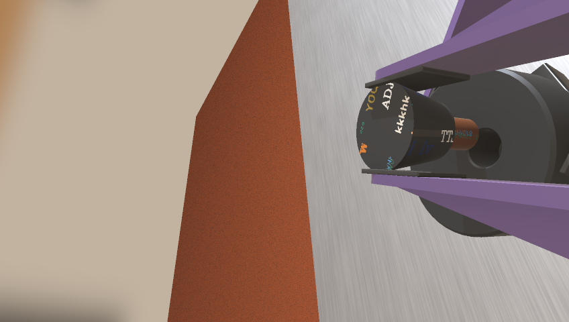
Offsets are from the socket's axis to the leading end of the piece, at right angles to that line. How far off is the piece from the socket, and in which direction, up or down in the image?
4 mm up
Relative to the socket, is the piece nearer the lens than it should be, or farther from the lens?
Farther
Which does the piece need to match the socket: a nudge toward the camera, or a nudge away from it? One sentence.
It needs a nudge toward the camera.
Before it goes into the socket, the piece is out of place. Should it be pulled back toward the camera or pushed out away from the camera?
Pulled back
